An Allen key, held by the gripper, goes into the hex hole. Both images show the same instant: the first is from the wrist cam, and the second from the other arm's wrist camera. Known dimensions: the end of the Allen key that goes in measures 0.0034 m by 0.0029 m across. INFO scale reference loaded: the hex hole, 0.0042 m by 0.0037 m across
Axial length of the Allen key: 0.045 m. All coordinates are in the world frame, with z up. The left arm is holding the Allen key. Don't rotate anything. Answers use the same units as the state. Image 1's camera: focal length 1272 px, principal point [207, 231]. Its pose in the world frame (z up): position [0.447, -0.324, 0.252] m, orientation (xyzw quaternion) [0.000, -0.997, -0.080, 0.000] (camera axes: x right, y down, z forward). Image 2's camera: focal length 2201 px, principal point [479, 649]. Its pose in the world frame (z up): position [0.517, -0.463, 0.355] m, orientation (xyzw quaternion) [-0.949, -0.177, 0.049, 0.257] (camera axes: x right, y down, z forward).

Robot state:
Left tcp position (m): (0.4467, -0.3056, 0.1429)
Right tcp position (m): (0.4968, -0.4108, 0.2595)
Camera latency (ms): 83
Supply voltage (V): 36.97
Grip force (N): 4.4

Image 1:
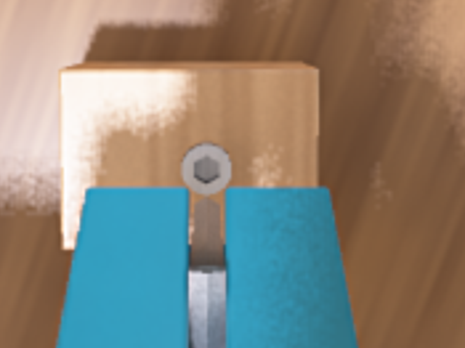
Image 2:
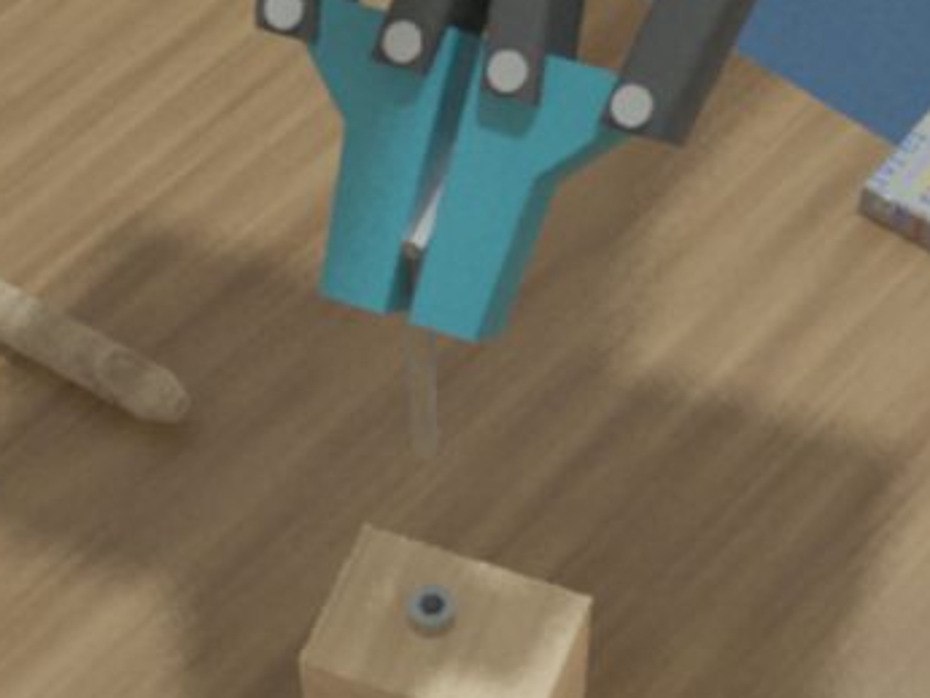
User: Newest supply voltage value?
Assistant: 36.97 V
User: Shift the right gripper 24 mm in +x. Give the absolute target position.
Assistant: (0.5208, -0.4108, 0.2595)
